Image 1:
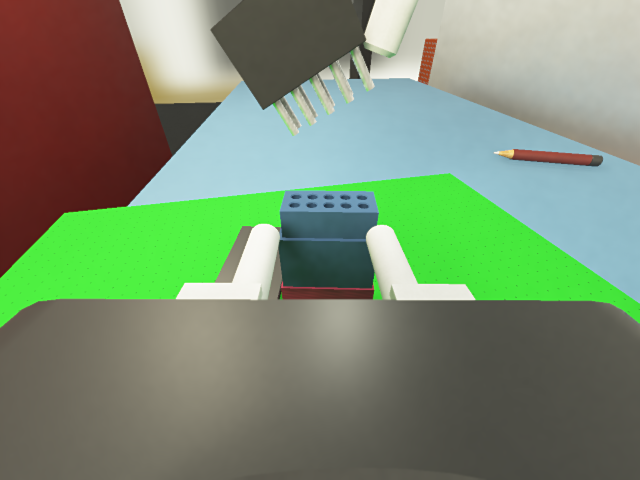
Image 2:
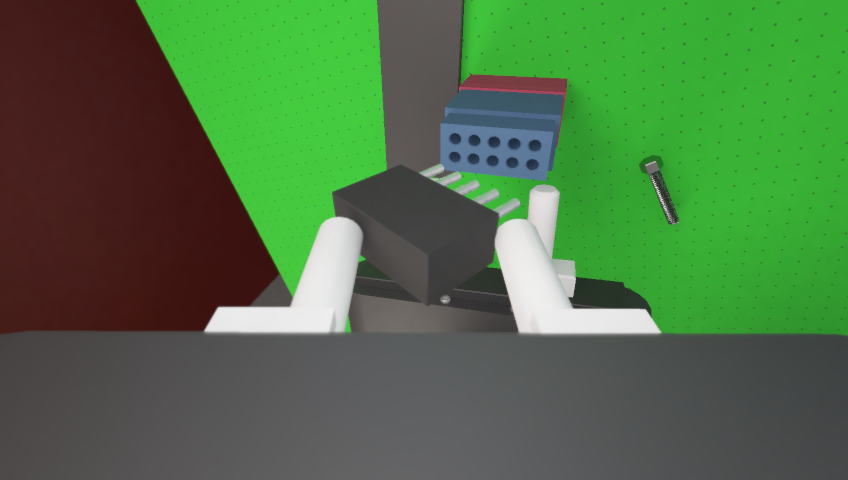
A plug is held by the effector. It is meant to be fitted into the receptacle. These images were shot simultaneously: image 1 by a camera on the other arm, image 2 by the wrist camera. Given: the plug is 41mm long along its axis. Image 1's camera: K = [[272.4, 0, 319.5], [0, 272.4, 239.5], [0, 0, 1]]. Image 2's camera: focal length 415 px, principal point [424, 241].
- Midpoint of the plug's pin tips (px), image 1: [331, 109]
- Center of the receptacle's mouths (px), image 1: [329, 200]
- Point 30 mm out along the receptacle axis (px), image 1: [330, 135]
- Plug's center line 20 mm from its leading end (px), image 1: [303, 56]
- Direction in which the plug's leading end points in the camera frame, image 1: [0.51, 0.68, 0.52]
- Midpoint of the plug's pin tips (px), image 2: [474, 194]
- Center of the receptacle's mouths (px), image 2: [493, 152]
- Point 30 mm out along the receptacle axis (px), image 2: [479, 183]
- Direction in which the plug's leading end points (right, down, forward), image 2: [0.73, -0.41, 0.55]
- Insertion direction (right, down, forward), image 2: [0.29, -0.54, 0.79]
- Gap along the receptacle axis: 39.7 mm
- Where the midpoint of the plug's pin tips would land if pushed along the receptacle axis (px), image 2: [494, 150]
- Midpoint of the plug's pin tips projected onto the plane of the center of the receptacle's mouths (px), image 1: [329, 200]
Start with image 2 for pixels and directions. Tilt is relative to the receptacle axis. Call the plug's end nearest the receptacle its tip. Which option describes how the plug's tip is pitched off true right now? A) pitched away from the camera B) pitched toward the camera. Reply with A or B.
B
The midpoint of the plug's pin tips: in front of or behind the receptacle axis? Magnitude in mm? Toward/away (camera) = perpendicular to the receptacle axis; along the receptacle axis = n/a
0.6 mm in front
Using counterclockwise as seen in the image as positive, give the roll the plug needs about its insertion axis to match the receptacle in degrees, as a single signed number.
2
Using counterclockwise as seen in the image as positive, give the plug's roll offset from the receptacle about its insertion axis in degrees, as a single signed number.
-2
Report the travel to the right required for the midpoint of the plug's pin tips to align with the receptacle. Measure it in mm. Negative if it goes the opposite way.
-0.1
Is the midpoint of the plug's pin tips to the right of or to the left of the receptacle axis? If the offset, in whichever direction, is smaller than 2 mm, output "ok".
ok
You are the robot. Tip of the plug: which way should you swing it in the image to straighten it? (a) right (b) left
b
